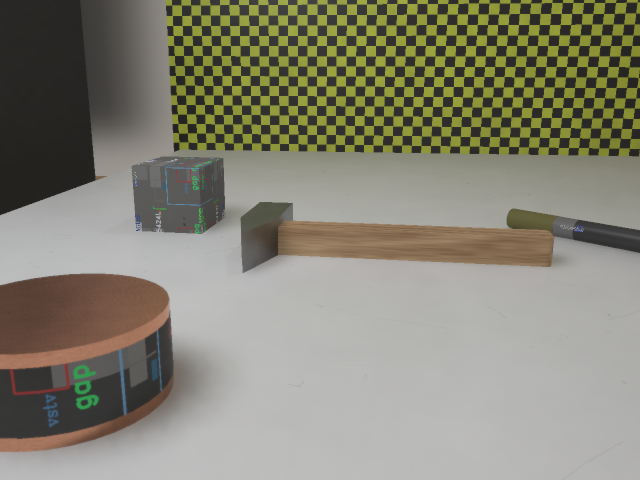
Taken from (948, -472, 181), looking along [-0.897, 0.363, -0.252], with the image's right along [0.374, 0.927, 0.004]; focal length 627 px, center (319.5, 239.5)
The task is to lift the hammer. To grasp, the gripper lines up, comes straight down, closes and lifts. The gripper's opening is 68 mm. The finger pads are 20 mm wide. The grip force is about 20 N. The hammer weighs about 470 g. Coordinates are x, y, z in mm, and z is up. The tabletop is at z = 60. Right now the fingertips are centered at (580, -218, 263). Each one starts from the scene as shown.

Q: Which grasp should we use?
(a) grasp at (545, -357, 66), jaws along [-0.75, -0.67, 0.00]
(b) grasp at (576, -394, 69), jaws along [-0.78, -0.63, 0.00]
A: (a)

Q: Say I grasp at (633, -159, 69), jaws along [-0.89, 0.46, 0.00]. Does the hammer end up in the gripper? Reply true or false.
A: false

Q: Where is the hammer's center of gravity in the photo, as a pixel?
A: (279, 232)

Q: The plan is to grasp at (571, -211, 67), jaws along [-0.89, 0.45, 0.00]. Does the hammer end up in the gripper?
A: No.

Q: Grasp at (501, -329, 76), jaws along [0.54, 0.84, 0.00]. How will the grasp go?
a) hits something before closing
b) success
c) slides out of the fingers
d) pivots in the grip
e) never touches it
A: b

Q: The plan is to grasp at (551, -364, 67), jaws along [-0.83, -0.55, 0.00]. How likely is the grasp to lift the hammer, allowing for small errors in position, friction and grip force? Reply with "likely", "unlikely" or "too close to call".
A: too close to call

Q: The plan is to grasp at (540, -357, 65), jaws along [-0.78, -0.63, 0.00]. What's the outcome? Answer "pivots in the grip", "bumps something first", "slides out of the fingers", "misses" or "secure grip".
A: secure grip

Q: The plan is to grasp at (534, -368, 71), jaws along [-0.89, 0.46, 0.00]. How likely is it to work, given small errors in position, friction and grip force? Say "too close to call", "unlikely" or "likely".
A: unlikely

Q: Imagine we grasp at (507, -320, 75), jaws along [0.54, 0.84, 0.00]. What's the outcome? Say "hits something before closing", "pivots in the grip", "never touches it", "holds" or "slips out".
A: holds

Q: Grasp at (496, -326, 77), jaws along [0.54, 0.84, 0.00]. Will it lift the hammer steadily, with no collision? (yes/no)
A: yes
